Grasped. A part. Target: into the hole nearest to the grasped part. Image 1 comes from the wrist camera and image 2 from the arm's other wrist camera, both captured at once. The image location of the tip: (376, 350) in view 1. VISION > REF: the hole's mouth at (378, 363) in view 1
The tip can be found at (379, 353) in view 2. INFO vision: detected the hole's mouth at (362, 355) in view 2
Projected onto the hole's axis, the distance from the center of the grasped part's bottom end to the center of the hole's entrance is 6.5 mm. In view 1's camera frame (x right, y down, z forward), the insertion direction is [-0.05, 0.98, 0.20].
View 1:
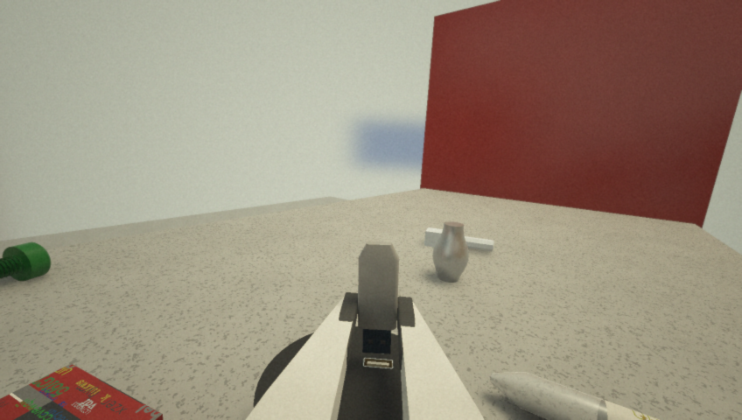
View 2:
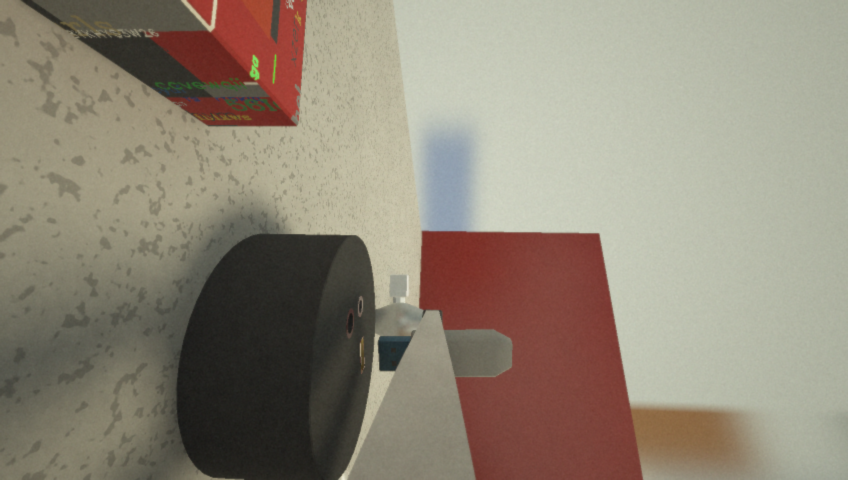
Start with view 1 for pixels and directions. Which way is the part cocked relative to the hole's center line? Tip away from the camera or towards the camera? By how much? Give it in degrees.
1 deg towards

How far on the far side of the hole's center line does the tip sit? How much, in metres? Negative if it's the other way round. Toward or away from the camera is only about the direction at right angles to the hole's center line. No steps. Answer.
-0.0004
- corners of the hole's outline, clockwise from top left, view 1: (364, 358), (392, 360), (392, 368), (363, 365)
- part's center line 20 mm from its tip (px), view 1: (377, 307)
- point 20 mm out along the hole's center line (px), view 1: (380, 321)
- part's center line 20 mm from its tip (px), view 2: (433, 353)
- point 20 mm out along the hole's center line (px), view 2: (415, 356)
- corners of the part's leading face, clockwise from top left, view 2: (379, 335), (381, 364), (379, 371), (377, 341)
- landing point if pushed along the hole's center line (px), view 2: (361, 353)
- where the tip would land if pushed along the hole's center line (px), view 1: (375, 363)
